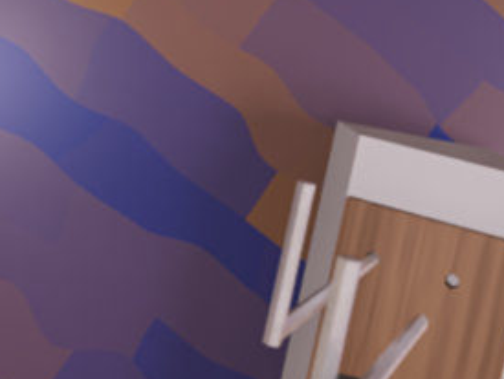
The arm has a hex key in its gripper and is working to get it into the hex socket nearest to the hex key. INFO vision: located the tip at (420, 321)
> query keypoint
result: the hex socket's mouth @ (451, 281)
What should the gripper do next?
It's lined up and straight, so guide it straight in.

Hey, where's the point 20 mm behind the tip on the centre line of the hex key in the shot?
(400, 346)

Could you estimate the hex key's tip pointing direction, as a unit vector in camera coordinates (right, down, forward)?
[0.34, 0.01, 0.94]

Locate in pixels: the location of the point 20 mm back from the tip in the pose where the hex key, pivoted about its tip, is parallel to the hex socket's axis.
(401, 346)

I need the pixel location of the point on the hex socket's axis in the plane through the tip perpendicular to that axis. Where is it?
(421, 320)

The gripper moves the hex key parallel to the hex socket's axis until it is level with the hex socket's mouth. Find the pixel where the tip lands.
(451, 282)

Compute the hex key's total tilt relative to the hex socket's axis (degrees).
0
